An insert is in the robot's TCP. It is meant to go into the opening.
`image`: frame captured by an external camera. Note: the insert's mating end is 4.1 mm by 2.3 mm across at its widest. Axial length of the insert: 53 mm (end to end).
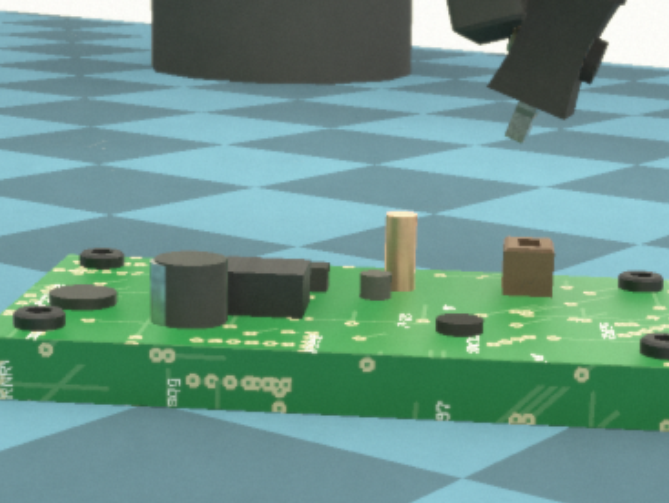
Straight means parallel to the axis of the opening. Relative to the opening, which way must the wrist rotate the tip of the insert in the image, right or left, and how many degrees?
Right, 20 degrees
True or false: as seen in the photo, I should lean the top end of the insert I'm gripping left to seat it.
True
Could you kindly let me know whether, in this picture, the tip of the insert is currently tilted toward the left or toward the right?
The tip is tilted toward the left.
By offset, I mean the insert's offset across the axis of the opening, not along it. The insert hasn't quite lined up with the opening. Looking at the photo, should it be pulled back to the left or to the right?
It should be pulled back to the right.
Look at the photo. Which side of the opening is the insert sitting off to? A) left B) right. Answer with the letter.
A
